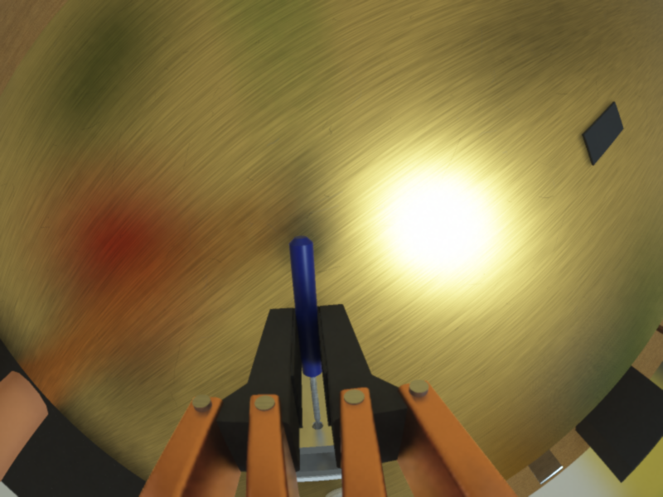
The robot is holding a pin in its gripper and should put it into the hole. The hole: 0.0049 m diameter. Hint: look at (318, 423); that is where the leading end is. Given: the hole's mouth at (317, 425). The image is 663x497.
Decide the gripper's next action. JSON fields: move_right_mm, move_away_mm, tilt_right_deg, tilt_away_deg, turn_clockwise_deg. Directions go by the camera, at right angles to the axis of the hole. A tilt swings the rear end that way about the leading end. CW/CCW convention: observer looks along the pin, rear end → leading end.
{"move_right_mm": -0.3, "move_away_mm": 0.0, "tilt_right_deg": 0, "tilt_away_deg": 0, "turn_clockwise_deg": 0}
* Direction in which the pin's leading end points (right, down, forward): [0.04, 0.96, 0.27]
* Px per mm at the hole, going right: 2.1
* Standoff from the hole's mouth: 1.0 mm
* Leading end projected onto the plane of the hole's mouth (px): (318, 425)
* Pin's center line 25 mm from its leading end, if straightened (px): (314, 388)
